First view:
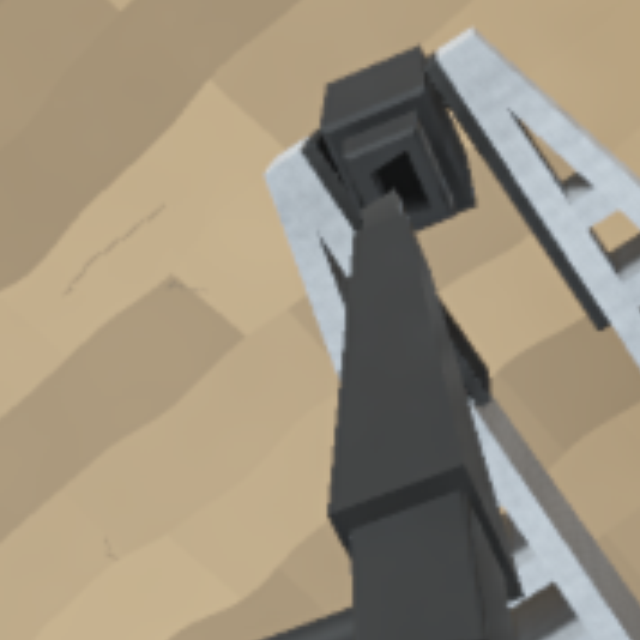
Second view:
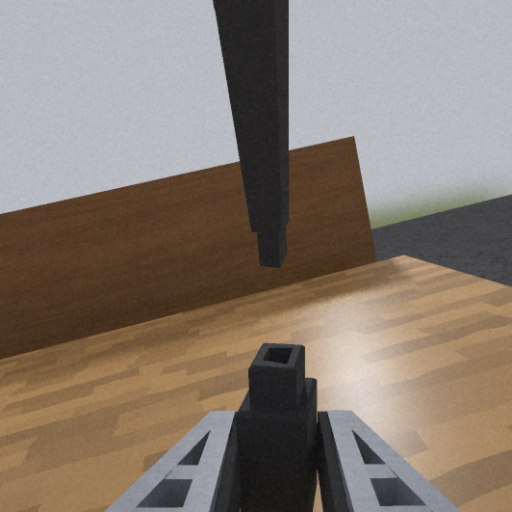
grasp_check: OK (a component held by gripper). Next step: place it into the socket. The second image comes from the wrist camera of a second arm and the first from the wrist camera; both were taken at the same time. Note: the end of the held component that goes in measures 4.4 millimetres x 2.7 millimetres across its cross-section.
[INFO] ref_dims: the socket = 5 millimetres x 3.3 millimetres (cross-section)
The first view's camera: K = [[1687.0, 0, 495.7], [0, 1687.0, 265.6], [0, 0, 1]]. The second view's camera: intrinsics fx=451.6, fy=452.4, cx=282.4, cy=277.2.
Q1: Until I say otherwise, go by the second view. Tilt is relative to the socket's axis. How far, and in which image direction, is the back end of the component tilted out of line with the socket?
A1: 3° to the left

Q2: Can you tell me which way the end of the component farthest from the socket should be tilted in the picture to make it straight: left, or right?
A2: Right

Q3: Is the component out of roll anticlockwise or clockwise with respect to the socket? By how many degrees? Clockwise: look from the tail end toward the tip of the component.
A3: clockwise, 1°

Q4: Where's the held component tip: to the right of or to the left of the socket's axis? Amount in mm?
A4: left, 0.2 mm

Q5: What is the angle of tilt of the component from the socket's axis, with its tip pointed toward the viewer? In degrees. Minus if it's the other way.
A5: -8

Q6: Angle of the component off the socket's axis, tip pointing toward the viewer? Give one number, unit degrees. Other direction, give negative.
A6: -8

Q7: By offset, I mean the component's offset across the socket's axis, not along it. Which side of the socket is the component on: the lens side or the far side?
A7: the far side
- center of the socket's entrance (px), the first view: (399, 187)
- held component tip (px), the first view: (388, 221)
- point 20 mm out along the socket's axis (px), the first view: (402, 267)
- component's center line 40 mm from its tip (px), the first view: (429, 570)
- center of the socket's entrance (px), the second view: (277, 354)
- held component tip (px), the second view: (273, 261)
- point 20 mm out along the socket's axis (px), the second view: (273, 199)
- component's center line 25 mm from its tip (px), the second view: (255, 36)
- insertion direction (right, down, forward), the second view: [0.02, 0.96, 0.26]
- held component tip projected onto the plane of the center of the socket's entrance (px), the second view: (276, 350)
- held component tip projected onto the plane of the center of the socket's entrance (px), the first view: (388, 177)
